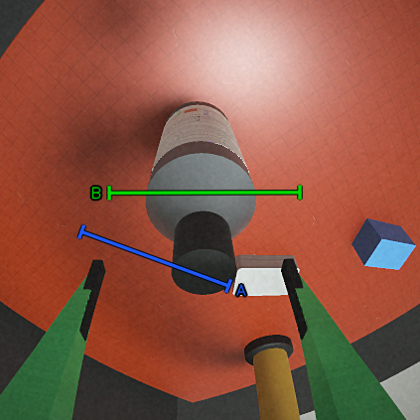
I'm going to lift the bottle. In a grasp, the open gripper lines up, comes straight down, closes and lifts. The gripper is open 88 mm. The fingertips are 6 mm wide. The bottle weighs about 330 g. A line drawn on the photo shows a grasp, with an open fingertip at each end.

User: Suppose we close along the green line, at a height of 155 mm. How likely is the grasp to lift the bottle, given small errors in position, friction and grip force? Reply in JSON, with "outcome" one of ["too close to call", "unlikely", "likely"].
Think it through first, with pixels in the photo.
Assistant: Open fingertips: (109, 192) and (299, 192)
Way in: clear.
Between the pads: nothing. They close 8 mm to the side of it.
Answer: {"outcome": "unlikely"}
